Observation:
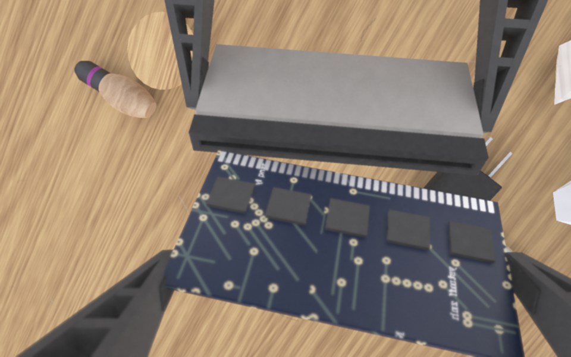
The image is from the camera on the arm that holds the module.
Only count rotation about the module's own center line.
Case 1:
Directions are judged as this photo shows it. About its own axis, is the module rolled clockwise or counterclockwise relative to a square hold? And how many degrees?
3.9 degrees clockwise
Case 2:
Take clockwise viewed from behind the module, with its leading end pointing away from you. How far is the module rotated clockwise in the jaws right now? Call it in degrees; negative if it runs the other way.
3.9
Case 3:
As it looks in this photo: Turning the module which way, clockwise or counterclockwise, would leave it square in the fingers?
counterclockwise
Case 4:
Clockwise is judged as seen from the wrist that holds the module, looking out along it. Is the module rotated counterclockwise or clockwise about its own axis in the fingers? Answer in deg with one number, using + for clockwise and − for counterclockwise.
3.9
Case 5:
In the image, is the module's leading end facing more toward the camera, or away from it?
away
